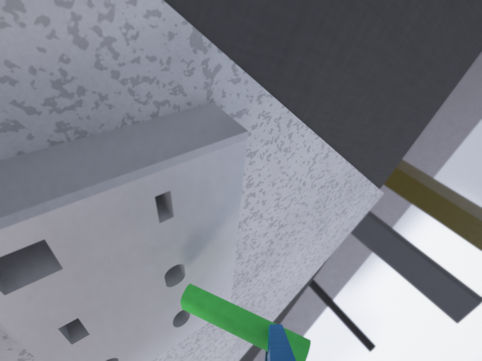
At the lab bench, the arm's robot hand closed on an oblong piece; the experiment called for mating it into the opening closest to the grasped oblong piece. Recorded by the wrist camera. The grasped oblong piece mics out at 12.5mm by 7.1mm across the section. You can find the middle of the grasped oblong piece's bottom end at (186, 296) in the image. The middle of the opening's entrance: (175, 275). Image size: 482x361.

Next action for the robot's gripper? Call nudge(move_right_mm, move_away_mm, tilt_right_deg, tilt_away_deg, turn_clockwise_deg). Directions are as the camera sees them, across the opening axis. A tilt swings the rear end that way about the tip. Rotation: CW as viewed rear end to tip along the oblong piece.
nudge(0.4, 0.0, -30, -8, 4)
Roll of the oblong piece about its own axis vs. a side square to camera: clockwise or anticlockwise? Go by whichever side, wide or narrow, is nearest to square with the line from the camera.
Clockwise
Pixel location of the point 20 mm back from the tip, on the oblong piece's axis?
(237, 321)
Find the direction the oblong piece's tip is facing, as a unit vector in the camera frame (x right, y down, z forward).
[-0.91, -0.34, 0.22]
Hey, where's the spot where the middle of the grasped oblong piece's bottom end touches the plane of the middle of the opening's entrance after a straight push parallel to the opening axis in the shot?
(174, 276)
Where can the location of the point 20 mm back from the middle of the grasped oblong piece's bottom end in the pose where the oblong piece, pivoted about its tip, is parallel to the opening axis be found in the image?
(216, 347)
